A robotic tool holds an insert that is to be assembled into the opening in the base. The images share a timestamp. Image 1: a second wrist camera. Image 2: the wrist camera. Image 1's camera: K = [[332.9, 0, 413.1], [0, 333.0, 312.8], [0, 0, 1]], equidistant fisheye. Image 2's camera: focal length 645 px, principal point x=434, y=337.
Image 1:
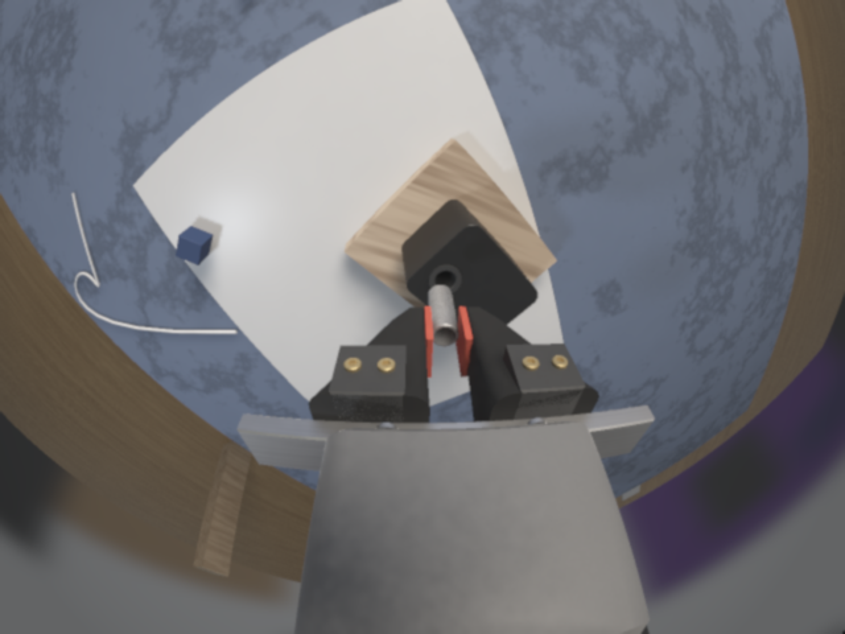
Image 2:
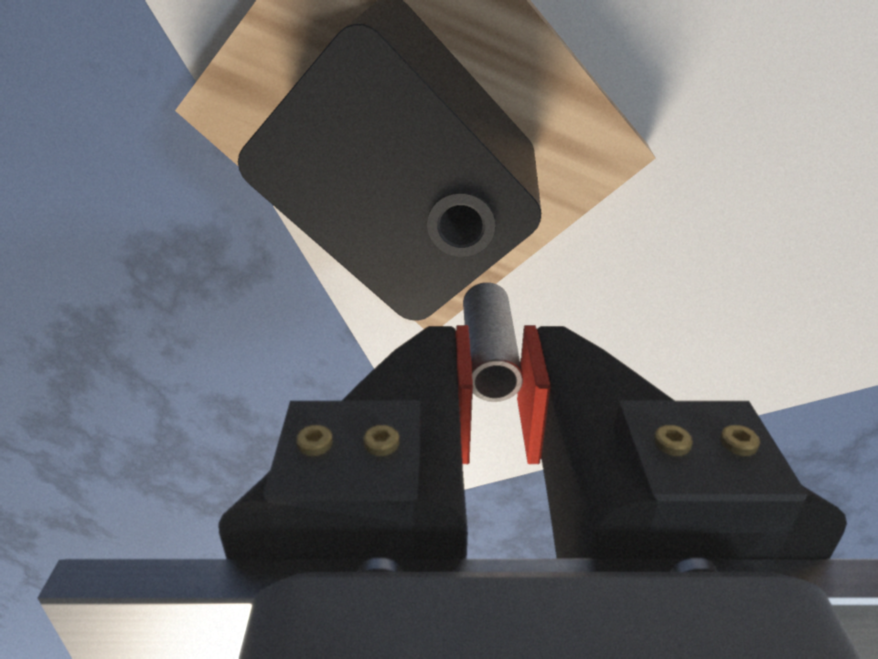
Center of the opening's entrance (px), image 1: x=445, y=280
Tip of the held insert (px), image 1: x=439, y=295
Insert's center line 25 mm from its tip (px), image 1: x=444, y=331
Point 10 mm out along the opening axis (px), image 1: x=449, y=291
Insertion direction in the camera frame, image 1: [-0.09, -0.56, 0.82]
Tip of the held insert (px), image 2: x=485, y=302
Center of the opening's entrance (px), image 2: x=461, y=226
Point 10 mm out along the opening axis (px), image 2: x=458, y=244
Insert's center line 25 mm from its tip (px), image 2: x=494, y=372
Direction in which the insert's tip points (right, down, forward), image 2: [0.00, -0.57, 0.83]
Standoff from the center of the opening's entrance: 24.0 mm
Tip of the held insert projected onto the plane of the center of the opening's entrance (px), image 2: x=488, y=252
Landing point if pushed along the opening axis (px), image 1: x=432, y=269
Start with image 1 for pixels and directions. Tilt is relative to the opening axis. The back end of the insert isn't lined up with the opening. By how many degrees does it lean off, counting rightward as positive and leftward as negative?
-5°
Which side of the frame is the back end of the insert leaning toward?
Left
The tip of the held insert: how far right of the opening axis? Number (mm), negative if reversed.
-4.5
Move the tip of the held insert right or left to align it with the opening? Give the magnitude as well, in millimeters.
Right, 4.5 mm
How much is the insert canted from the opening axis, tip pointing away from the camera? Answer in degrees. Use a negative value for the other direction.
2
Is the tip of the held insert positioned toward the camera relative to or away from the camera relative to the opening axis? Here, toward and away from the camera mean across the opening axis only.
Toward
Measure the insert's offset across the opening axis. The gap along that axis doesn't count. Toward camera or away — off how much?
8.5 mm toward the camera.
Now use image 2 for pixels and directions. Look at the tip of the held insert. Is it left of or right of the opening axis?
Right
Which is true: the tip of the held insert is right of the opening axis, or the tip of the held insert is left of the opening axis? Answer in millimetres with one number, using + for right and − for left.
7.2
